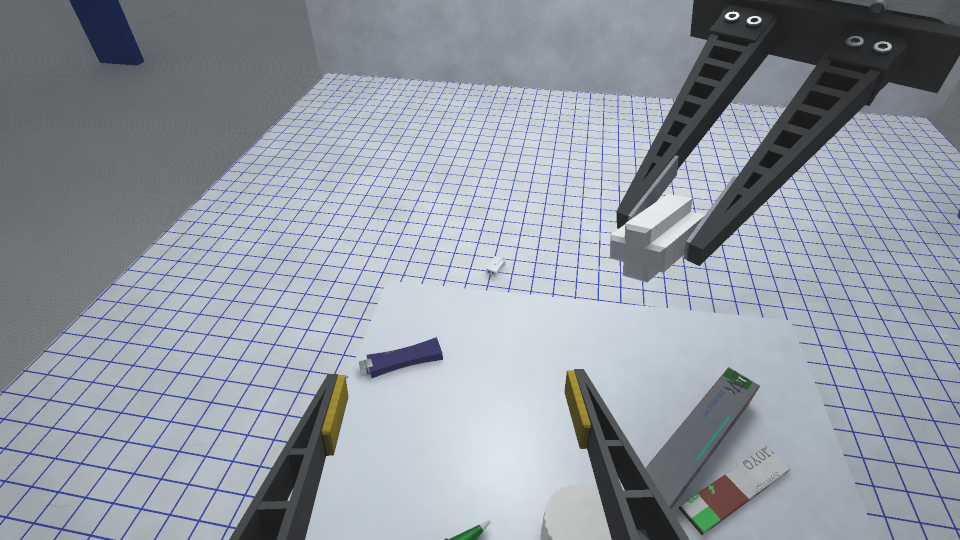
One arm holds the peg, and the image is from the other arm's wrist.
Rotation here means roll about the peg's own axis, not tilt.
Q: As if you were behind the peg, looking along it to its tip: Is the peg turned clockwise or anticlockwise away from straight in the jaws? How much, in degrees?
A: clockwise, 13°
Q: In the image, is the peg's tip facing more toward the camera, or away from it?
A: toward
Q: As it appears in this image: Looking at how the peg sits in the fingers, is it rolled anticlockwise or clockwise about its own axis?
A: anticlockwise
